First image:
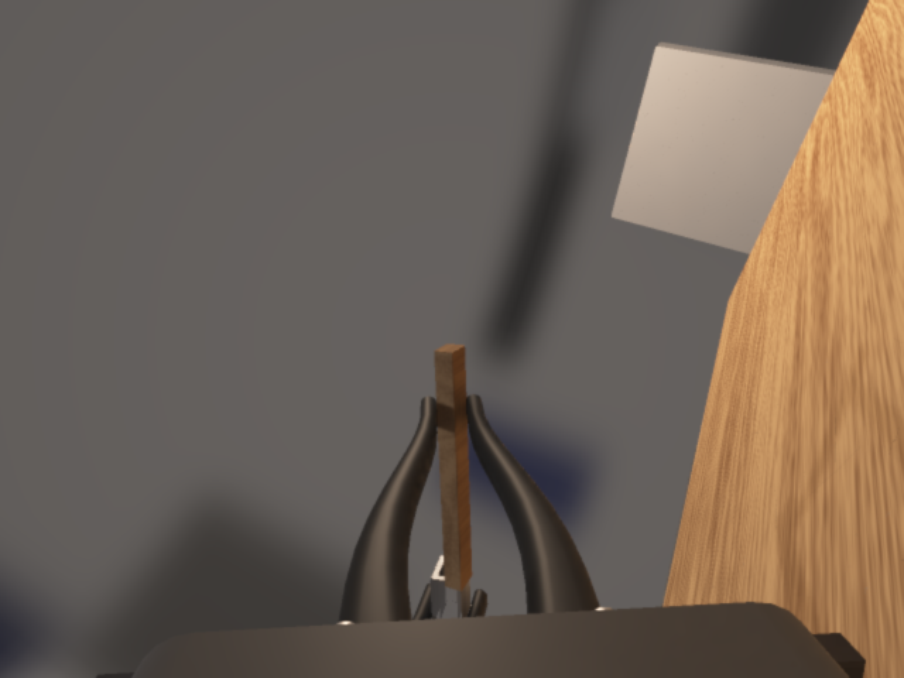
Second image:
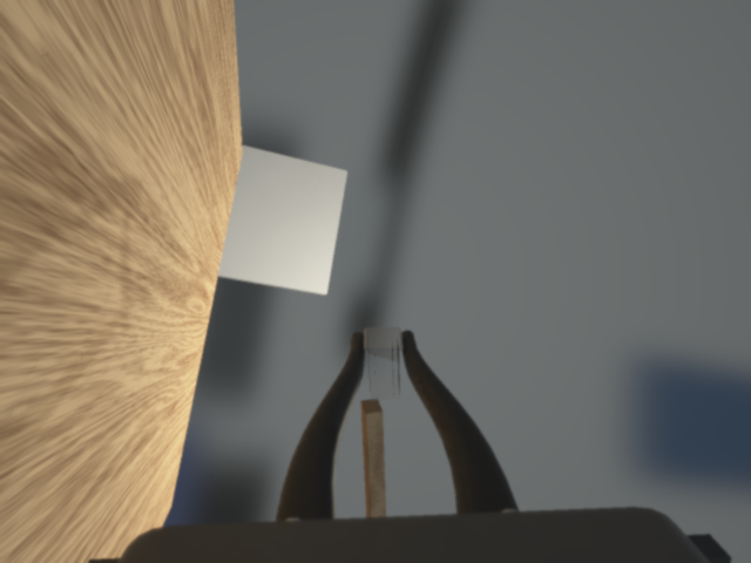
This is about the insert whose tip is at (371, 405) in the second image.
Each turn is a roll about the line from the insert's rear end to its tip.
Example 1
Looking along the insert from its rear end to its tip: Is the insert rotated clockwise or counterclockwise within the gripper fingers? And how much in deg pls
clockwise, 28.1°

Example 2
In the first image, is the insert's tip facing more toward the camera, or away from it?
away

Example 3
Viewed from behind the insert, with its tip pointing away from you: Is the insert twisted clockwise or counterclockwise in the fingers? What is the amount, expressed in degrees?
clockwise, 28.1°
